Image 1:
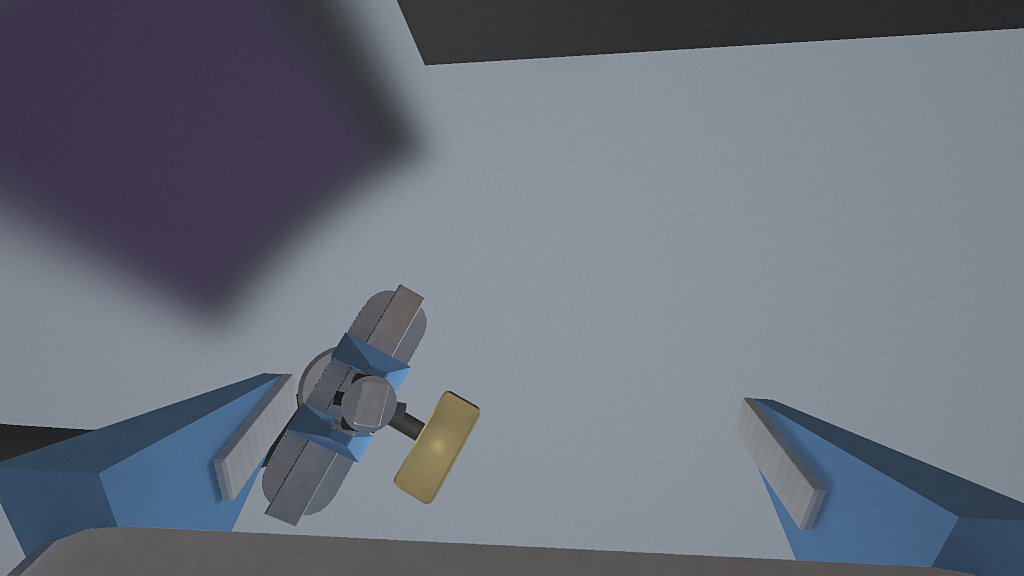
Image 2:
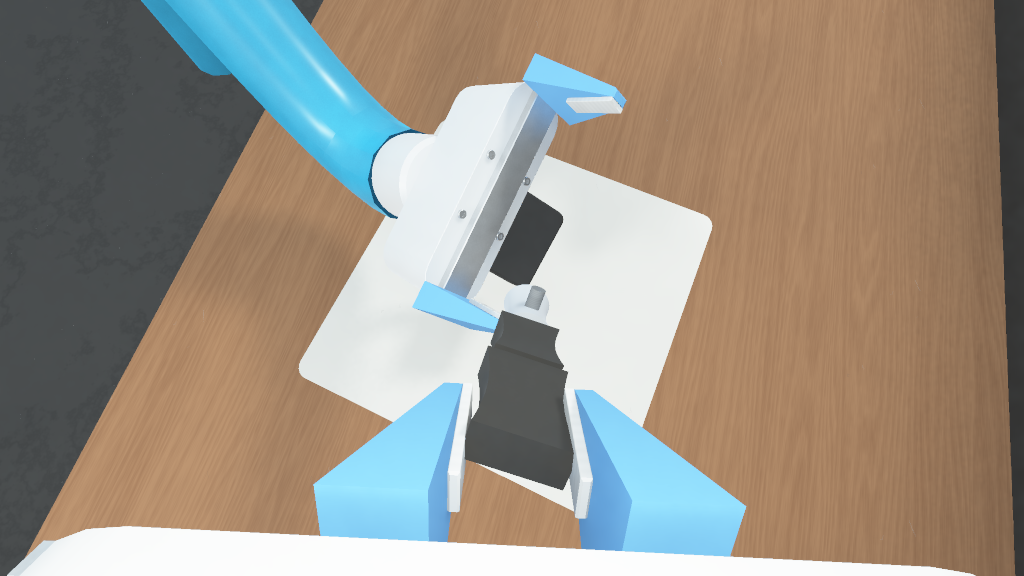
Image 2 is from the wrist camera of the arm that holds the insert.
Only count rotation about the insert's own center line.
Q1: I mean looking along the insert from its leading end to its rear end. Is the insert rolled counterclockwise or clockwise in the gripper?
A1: Counterclockwise
